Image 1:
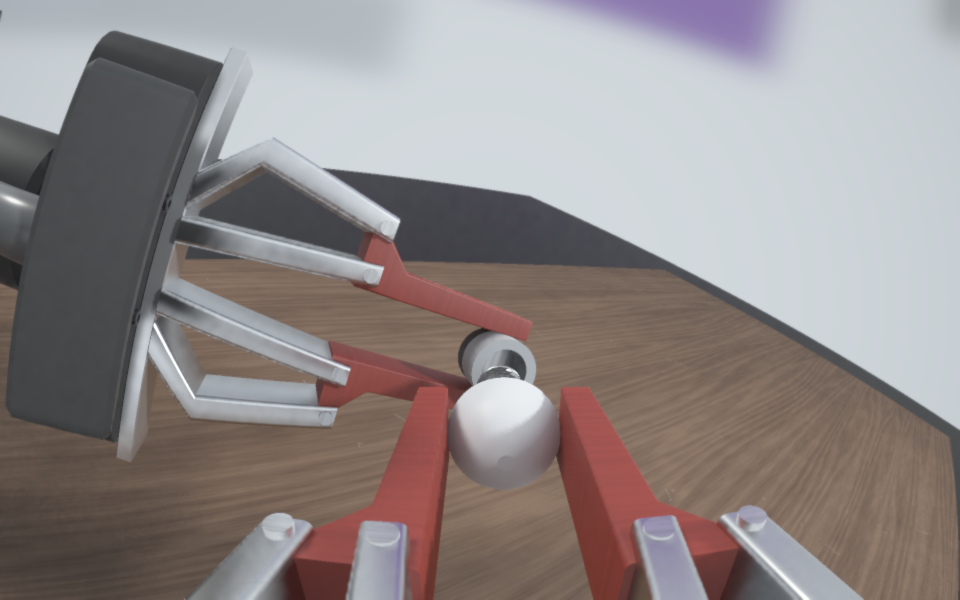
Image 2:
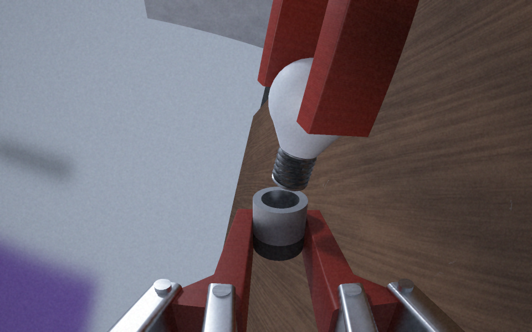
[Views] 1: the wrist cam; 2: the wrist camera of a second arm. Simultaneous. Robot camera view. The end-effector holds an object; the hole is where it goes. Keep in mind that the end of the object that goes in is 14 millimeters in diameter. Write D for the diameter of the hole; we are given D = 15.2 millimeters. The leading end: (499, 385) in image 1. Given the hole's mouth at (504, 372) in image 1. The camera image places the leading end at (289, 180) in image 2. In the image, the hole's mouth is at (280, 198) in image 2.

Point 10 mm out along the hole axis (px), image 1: (513, 380)
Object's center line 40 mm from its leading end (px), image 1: (505, 452)
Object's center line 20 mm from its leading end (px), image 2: (303, 132)
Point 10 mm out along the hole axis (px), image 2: (281, 175)
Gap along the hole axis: 9.7 mm
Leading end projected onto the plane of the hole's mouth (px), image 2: (288, 203)
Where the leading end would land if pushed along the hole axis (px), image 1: (491, 377)

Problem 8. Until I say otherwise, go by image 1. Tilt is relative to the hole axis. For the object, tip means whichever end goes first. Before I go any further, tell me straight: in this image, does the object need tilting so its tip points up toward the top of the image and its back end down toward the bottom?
No

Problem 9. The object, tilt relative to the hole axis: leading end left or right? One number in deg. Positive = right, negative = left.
14

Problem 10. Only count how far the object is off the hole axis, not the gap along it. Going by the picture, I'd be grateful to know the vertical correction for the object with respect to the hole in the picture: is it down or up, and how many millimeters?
Up, 1.3 mm

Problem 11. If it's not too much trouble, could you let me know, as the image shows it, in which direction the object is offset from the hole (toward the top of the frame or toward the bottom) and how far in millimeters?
Toward the bottom of the frame, 1.3 mm
